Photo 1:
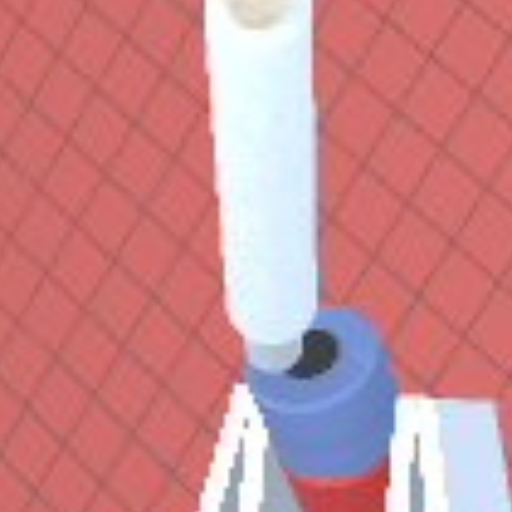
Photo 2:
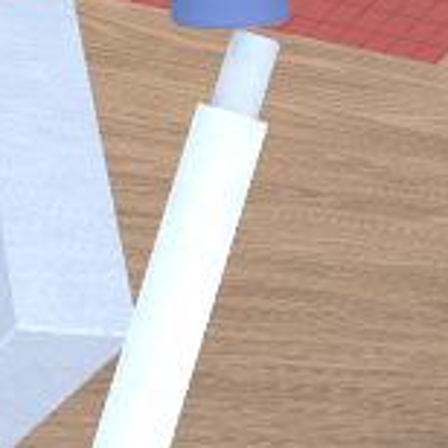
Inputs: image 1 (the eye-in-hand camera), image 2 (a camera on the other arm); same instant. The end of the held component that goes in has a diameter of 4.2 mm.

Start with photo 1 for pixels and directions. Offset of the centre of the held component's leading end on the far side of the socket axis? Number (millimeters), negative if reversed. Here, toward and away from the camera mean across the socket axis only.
0.8
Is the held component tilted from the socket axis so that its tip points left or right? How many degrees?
9° left
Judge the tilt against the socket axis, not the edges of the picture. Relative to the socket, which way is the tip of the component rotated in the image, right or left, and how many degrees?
Left, 9 degrees
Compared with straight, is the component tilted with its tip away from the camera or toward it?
It's tilted with its tip away from the camera.
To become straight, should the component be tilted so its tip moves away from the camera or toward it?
It should be tilted so its tip moves toward the camera.
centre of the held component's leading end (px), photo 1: [273, 347]
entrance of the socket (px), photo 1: [309, 354]
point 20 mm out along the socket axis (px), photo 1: [232, 162]
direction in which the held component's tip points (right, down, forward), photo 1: [0.01, 0.48, 0.88]
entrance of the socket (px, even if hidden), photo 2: [230, 22]
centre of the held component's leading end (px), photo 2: [256, 36]
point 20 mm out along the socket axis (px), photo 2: [236, 245]
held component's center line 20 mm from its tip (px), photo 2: [188, 257]
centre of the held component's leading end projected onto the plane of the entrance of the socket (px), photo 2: [256, 22]
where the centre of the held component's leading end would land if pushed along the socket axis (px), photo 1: [278, 358]
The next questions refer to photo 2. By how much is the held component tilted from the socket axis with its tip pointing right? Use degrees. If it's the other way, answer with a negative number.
18
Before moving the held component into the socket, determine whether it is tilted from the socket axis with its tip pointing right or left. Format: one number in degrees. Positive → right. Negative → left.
18
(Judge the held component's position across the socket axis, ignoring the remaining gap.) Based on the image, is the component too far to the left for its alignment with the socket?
No
